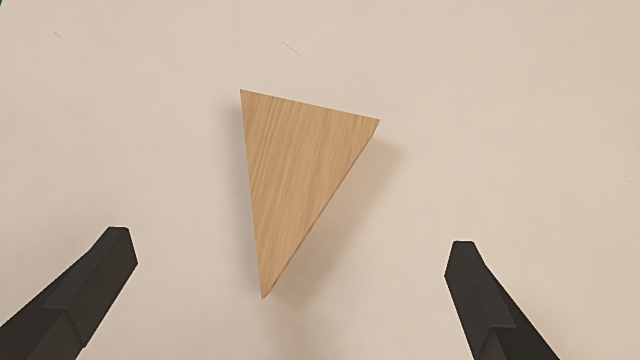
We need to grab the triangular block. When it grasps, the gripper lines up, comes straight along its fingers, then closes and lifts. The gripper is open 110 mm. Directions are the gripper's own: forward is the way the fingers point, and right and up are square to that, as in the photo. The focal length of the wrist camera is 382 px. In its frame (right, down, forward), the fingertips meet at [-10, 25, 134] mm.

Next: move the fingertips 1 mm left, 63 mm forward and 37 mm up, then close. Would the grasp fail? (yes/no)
yes

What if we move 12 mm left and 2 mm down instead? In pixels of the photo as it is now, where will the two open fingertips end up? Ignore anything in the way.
[103, 249] and [413, 262]

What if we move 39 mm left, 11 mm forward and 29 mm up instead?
[16, 154] and [340, 167]
